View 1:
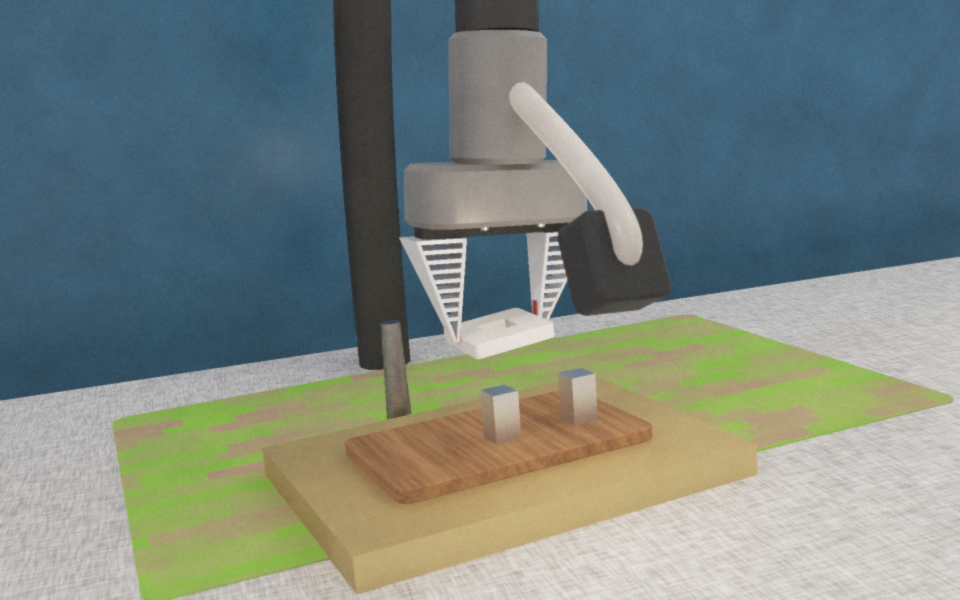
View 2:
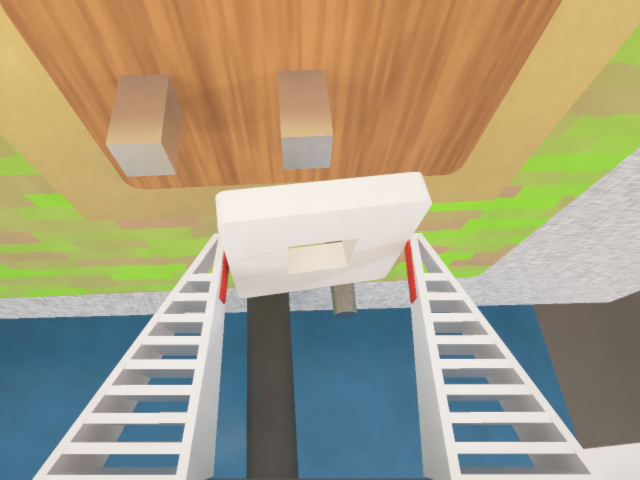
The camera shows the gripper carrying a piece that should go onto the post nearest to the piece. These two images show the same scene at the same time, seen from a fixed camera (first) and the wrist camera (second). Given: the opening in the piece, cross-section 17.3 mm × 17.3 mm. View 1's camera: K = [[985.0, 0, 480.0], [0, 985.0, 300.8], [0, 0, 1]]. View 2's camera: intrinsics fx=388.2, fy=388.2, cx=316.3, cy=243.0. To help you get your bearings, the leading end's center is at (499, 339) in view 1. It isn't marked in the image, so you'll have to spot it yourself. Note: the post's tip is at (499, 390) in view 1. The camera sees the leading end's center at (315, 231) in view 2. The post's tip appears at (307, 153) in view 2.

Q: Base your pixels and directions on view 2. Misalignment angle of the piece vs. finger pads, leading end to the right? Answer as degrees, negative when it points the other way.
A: -10
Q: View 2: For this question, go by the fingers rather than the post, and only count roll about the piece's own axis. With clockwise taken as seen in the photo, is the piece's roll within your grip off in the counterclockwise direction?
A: No
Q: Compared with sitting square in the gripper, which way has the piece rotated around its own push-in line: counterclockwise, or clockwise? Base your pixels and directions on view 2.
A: It has rotated clockwise, by 5 degrees.
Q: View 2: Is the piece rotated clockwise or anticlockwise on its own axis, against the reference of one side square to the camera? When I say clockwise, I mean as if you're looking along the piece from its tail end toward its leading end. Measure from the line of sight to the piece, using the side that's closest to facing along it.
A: clockwise
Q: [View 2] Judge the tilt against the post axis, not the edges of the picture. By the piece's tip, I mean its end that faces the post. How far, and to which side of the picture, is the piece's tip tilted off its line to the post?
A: 5° to the left
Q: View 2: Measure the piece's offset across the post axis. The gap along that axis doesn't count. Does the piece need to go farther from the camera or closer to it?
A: Farther from the camera, by 4.8 mm.
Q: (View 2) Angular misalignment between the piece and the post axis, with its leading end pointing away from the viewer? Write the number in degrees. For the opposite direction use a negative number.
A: 0
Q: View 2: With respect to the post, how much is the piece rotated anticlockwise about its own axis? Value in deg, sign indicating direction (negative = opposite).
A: -3
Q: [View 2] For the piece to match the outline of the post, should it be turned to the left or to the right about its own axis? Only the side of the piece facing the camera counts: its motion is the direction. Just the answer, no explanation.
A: left
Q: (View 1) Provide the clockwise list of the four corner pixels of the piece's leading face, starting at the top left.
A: (444, 341), (518, 320), (556, 336), (477, 360)
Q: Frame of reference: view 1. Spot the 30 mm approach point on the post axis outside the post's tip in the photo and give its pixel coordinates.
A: (495, 338)
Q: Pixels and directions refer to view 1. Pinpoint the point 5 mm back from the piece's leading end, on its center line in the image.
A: (497, 330)
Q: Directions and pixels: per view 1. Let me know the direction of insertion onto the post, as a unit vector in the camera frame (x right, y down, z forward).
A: [0.07, 0.97, 0.21]
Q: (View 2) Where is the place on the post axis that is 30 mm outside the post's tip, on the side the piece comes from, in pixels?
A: (314, 237)
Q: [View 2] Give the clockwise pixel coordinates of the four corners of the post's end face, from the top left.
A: (281, 137), (333, 135), (329, 167), (283, 169)
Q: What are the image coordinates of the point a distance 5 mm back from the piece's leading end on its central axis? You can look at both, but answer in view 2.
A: (318, 247)
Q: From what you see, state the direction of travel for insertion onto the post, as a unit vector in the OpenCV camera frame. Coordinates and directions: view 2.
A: [-0.08, -0.89, 0.44]
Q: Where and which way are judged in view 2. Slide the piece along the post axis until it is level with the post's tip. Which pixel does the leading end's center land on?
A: (307, 143)
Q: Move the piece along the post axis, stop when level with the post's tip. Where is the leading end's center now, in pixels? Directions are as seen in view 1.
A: (503, 392)
